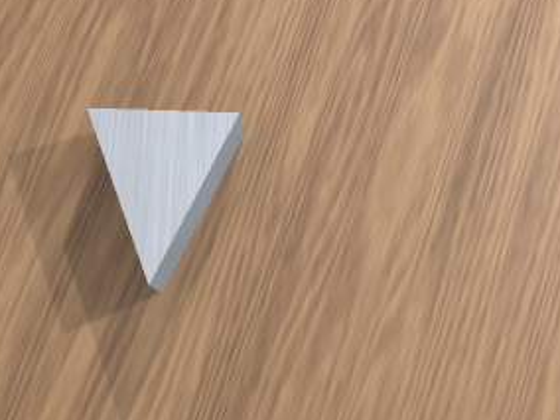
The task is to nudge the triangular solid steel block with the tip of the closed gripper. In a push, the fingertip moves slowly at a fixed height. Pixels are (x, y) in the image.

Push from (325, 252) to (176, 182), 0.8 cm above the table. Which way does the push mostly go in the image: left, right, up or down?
left

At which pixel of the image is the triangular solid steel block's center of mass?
(164, 175)

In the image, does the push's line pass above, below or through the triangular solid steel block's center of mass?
Through it

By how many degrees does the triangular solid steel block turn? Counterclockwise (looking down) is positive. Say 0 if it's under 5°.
0
